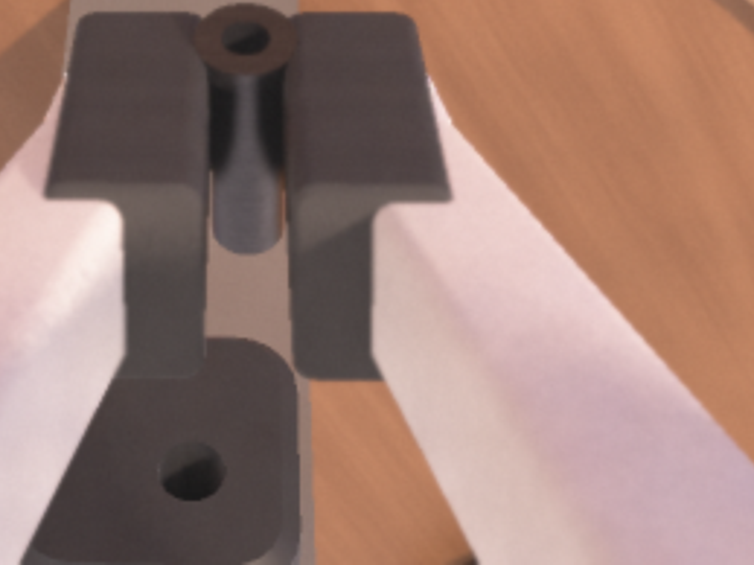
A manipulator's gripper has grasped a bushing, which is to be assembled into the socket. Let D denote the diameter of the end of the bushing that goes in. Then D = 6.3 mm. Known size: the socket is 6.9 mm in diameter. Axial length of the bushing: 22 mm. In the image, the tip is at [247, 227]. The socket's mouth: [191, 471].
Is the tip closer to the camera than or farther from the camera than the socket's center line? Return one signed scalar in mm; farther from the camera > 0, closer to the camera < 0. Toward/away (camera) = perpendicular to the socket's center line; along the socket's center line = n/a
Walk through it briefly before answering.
Tip at [247, 227], socket at [191, 471]
Gap along the axis ≈ 41.0 mm
Pushed straight in, it lands at [250, 508]
Its miss has a component of 38.3 px closer to the camera
Scale that way ≈ 8.94 px/mm
Offset = 38.3 / 8.94 = 4.3 mm
=> -4.3
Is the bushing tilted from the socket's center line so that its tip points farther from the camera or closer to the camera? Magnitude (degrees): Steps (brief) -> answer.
If it were straight, the bushing would be seen about 41° from end-on
It's seen about 42° from end-on
Its back end leans 42 - 41 = 1° farther from the camera, so its tip points closer to the camera
=> Closer, 1°
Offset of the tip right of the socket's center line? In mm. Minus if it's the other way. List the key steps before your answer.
Tip at [247, 227], socket at [191, 471]
Gap along the axis ≈ 41.0 mm
Pushed straight in, it lands at [250, 508]
Its miss has a component of 58.0 px right
Scale that way ≈ 9.96 px/mm
Offset = 58.0 / 9.96 = 5.8 mm
=> 5.8
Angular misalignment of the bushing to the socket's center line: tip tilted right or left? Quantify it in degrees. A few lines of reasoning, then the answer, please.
Tip at [247, 227]
20 mm back along its center line: [245, 58]
If it were straight, that would be at [245, 60]
The difference has a component of 0.2 px right
At about 12.19 px/mm, that's 0.2 / 12.19 = 0.0 mm
Its back end leans asin(0.0 / 20) = 0° that way
=> 0°
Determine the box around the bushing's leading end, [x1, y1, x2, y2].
[212, 200, 283, 255]
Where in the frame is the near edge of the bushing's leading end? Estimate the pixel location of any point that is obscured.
[248, 255]
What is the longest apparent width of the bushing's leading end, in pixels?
71 px
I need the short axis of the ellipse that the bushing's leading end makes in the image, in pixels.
55 px
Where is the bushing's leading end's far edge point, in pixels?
[246, 199]
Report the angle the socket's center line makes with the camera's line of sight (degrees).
35°
